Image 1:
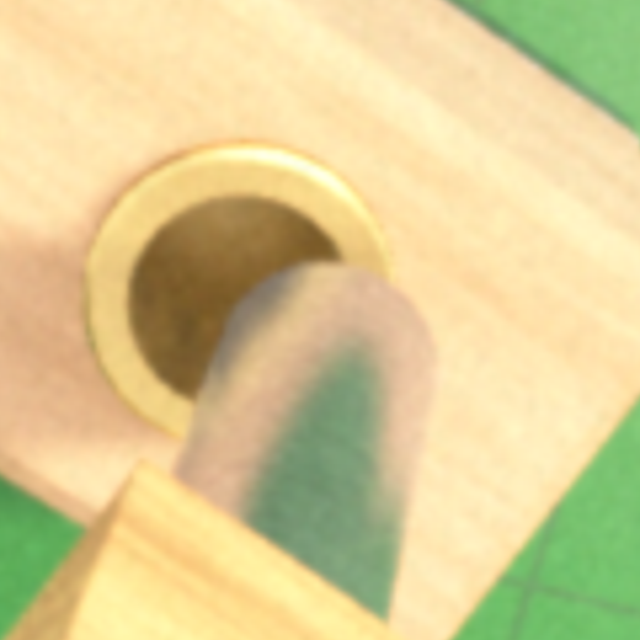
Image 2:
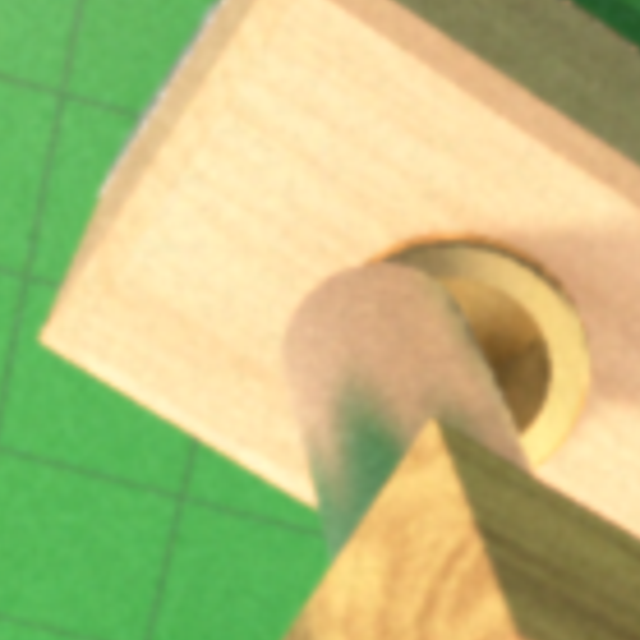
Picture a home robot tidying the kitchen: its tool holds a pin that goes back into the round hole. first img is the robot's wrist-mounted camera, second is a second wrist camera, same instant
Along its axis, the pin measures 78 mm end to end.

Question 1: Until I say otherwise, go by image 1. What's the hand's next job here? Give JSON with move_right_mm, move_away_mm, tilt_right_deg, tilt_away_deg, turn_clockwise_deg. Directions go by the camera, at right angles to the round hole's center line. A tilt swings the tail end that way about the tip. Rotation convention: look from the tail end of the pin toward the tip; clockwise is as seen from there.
{"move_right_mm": -4.7, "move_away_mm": -3.2, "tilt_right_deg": 9, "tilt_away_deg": 1, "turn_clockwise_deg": 0}
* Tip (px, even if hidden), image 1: (331, 359)
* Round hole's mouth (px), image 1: (240, 305)
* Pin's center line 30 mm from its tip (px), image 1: (270, 569)
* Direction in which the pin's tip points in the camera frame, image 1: [0.10, -0.46, 0.88]
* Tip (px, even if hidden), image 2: (374, 347)
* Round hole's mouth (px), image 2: (454, 371)
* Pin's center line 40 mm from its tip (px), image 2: (459, 589)
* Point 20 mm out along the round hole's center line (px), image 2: (448, 486)
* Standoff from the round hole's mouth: 2.2 mm
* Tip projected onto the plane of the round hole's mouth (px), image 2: (376, 336)
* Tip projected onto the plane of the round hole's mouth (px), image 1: (329, 346)
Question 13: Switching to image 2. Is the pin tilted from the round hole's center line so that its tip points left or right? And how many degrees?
Left, 9°
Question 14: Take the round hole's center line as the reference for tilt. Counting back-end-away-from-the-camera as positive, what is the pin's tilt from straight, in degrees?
-2 degrees
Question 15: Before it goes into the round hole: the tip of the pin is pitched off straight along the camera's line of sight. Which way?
Away from the lens
